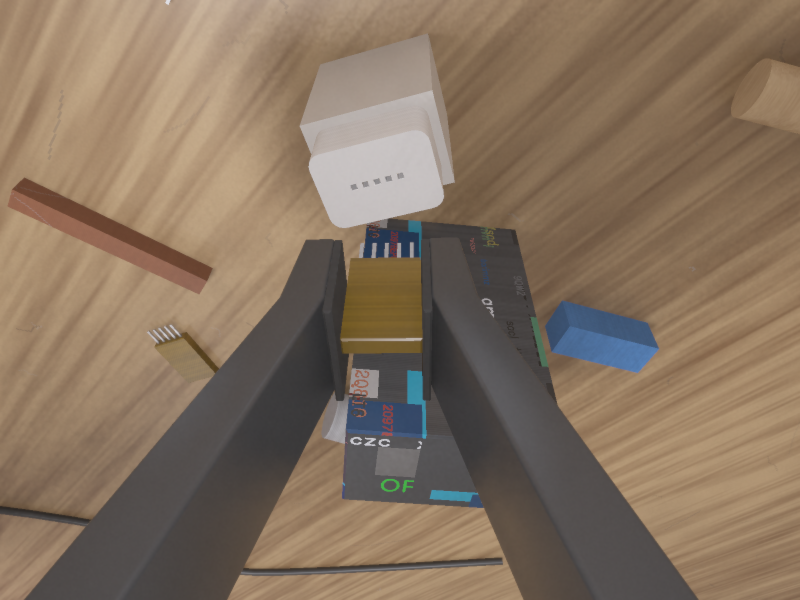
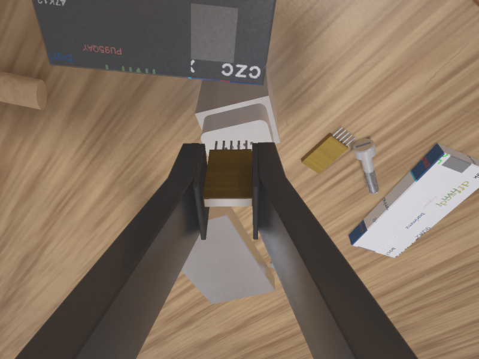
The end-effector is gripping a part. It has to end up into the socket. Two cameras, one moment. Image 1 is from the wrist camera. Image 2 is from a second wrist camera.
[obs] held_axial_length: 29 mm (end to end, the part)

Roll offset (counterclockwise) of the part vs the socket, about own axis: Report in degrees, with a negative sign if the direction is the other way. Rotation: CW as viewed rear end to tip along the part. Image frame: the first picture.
-14
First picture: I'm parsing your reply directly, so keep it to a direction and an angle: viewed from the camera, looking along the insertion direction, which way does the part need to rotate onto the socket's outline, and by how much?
counterclockwise 14°
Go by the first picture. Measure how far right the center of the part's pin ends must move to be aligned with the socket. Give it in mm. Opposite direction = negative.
-3.0
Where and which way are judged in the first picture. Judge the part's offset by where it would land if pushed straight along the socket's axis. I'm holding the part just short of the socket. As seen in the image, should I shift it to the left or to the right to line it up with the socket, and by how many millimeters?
To the left, 3.0 mm
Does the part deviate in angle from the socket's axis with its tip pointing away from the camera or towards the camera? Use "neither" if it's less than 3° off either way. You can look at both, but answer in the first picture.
neither
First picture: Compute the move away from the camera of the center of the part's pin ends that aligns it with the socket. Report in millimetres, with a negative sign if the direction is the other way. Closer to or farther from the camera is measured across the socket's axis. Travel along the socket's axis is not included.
-8.8
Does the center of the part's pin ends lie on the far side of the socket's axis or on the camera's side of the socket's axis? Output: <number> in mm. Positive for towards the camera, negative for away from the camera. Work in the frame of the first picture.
-8.8
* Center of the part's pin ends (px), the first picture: (387, 244)
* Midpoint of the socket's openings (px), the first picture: (377, 181)
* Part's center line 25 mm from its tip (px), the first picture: (382, 328)
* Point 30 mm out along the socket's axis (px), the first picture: (369, 271)
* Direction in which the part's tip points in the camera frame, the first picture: [0.01, -0.66, 0.75]
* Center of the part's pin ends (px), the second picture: (231, 141)
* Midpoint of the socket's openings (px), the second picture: (238, 146)
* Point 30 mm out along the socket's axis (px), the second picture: (237, 202)
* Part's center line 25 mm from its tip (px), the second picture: (228, 191)
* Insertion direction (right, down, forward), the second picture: [0.01, -0.66, 0.75]
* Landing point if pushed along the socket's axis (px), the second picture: (232, 126)
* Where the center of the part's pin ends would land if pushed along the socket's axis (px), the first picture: (388, 218)
